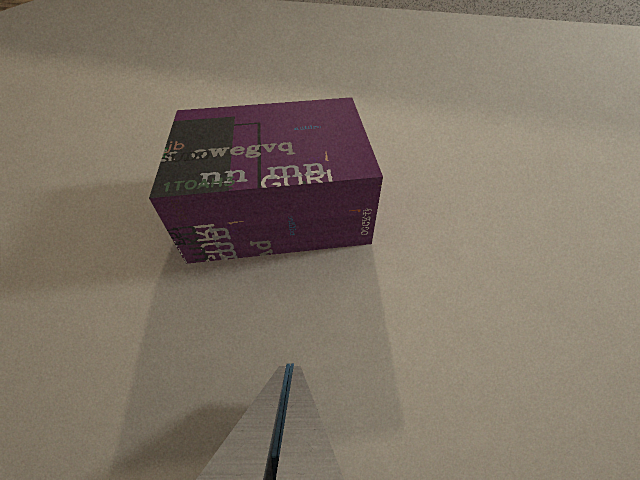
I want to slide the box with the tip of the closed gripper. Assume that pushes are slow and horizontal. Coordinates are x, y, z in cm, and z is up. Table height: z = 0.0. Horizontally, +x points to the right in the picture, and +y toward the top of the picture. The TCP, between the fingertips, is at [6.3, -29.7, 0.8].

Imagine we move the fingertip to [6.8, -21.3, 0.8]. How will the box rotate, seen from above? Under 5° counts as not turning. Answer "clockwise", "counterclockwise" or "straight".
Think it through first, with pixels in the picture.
The push goes from [291, 386] to [313, 198].
In the picture, it goes mostly up.
The center of mass is at [273, 176]. Projected to the push's height, it's at [276, 195].
The push's line passes right of the center of mass.
Pushing up, right of the center of mass, turns it counterclockwise.
Answer: counterclockwise
